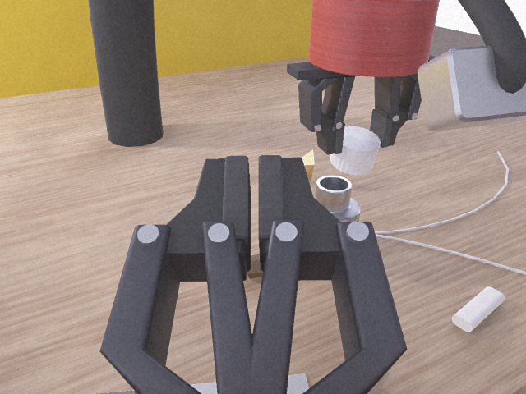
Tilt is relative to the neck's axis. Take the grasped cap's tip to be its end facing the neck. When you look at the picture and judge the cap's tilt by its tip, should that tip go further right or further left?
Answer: The tip should go further right.
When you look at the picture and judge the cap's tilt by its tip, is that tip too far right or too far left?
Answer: The tip is too far left.
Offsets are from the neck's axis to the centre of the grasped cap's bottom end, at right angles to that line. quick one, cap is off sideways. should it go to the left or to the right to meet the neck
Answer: to the left
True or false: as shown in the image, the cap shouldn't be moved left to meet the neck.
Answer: False
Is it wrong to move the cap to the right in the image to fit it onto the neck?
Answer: Yes
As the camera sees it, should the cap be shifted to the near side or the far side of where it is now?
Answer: the near side
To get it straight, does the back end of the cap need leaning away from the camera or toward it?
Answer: Away from the camera
